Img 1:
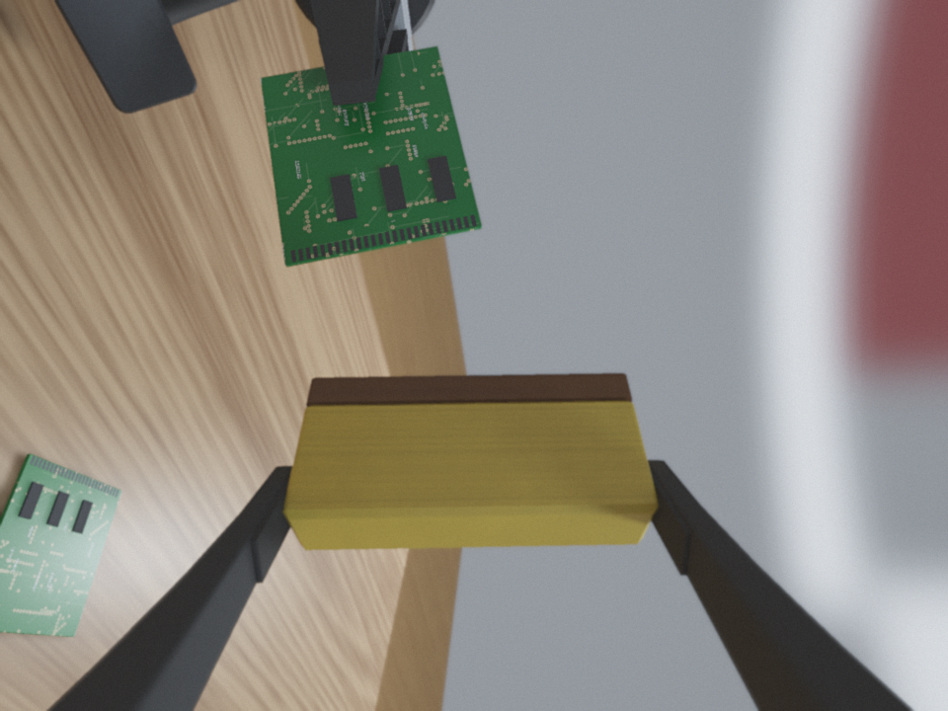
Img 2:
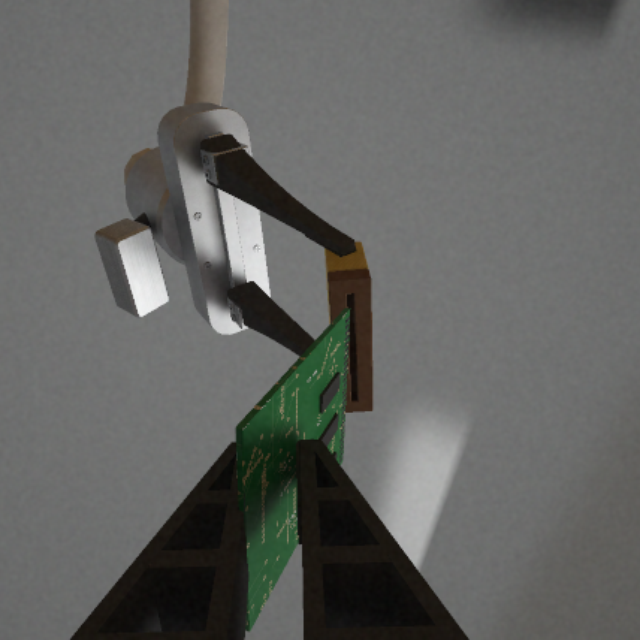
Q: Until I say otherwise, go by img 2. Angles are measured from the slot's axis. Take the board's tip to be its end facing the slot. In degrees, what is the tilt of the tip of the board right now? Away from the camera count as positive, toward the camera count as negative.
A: +14°

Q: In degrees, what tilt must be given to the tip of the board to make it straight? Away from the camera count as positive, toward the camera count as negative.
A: -14°

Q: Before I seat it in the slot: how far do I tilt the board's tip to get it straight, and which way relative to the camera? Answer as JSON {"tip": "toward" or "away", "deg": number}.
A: {"tip": "toward", "deg": 14}

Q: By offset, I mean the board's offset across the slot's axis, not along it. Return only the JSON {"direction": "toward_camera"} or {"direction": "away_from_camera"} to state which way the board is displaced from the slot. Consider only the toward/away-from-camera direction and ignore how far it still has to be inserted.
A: {"direction": "toward_camera"}

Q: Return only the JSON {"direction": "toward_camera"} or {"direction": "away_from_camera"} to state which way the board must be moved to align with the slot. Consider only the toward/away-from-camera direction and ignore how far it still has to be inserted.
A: {"direction": "away_from_camera"}

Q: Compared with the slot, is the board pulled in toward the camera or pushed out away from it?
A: Pulled in

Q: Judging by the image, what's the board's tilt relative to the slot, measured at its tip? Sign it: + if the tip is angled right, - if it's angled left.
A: 23°

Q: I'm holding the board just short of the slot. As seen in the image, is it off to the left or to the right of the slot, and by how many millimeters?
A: To the left, 4.8 mm

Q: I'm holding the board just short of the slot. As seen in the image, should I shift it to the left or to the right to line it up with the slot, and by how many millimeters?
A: To the right, 4.8 mm

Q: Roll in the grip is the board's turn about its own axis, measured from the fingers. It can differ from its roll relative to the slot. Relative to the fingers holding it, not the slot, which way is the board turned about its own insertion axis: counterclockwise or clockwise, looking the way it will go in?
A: Clockwise

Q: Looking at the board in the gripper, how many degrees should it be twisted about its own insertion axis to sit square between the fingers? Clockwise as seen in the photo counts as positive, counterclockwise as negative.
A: -2°

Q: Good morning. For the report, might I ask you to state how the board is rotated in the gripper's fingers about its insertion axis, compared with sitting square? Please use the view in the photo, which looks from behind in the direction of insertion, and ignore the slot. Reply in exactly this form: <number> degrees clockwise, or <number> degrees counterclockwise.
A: 2 degrees clockwise

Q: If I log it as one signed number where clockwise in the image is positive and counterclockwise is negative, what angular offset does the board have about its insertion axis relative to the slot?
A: 3°

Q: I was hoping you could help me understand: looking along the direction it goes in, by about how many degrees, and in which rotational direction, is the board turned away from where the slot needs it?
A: 3° clockwise

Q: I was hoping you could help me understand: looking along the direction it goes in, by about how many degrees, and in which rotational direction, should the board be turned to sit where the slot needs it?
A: 3° counterclockwise
